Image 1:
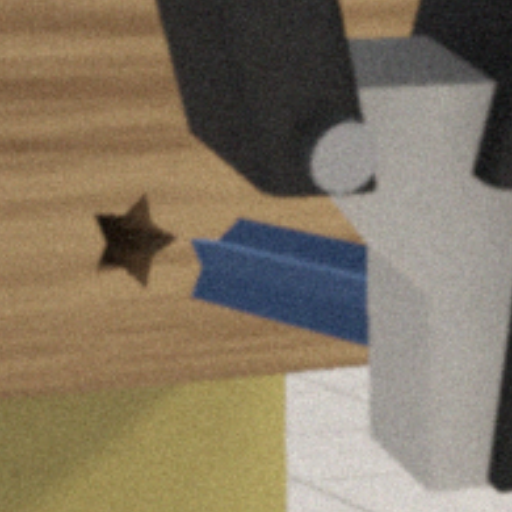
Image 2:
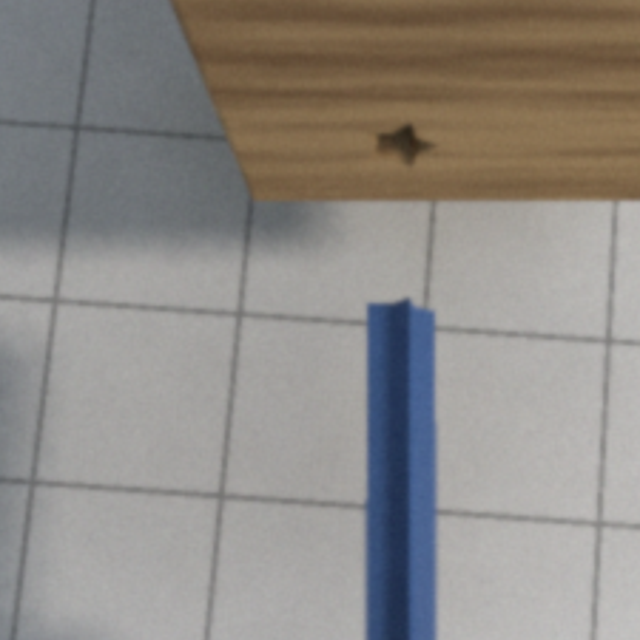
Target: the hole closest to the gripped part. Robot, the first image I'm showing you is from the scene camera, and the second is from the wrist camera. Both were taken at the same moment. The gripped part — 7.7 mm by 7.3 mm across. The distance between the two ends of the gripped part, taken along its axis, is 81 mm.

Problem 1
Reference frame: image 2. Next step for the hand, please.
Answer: It's lined up and straight, so push it straight in.
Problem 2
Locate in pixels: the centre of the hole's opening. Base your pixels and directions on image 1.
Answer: (131, 241)
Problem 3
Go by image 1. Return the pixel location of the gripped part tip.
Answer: (226, 265)
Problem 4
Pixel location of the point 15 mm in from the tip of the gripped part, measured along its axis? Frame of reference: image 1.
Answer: (309, 286)
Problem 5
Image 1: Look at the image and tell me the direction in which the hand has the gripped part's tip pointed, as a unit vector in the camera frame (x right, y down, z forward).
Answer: [-0.46, 0.03, 0.89]
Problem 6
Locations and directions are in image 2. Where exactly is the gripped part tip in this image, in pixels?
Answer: (398, 311)
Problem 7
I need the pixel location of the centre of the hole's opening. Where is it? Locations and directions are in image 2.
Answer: (399, 146)
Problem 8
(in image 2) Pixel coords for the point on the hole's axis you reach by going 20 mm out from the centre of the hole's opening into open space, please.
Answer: (399, 318)
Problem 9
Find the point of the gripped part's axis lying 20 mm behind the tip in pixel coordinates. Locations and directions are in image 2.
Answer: (398, 491)
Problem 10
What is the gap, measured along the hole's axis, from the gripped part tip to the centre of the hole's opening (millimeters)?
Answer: 19.1
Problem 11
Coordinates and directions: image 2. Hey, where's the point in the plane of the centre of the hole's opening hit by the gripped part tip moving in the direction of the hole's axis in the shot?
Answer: (398, 146)
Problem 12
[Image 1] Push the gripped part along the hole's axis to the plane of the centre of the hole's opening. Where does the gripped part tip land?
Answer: (130, 241)
